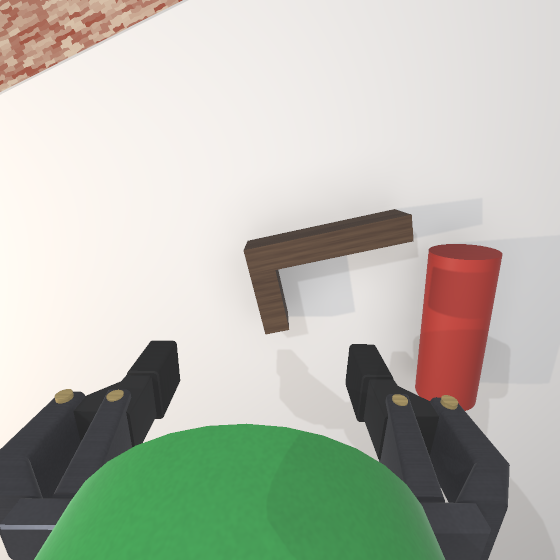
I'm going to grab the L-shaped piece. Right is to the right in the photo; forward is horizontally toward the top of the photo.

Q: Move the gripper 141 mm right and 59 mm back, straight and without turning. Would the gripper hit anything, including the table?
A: No

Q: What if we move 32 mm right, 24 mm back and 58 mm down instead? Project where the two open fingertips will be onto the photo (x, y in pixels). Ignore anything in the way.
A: (263, 340) and (375, 343)

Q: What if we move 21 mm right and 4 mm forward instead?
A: (229, 353) and (398, 356)
